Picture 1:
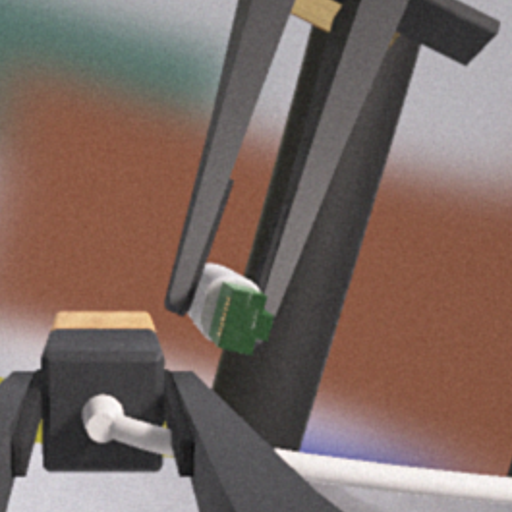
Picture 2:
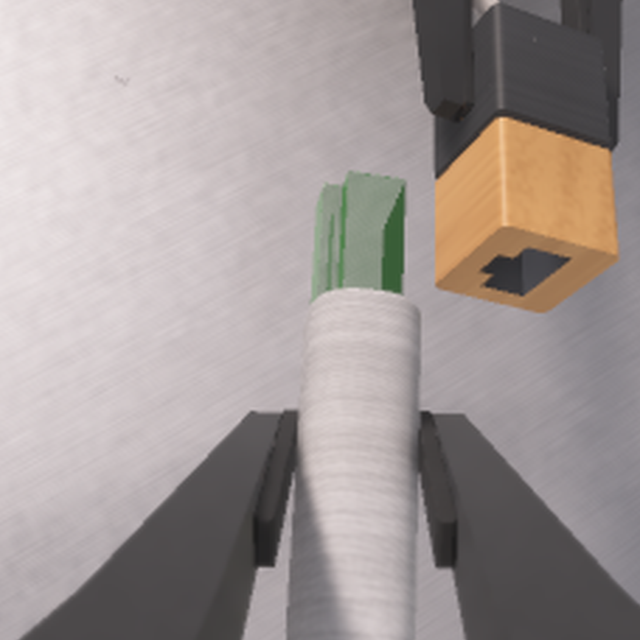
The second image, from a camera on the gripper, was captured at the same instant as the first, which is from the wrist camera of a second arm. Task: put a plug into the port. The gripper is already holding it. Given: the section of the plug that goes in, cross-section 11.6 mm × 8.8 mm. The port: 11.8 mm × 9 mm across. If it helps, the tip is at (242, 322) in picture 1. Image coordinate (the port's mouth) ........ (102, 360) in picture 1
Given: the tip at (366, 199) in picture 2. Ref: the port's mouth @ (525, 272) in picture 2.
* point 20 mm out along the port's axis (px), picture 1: (102, 339)
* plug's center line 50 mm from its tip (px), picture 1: (209, 292)
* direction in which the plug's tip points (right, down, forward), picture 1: [-0.01, 0.18, -0.98]
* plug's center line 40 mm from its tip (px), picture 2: (353, 533)
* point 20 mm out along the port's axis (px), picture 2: (531, 414)
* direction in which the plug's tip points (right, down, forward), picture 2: [0.02, -0.93, 0.38]
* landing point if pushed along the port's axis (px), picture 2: (366, 197)
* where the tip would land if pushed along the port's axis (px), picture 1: (243, 322)

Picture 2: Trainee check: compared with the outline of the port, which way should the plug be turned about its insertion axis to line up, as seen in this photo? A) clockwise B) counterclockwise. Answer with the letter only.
A

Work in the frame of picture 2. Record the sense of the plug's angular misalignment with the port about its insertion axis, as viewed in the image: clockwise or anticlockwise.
anticlockwise

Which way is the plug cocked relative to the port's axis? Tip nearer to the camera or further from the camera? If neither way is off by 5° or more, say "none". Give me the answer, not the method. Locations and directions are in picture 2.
none

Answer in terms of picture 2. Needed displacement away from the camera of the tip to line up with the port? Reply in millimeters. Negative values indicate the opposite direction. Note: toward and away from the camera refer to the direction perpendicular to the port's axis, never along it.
+19.2

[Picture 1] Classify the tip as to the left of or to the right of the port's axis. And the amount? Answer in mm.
right, 26.3 mm
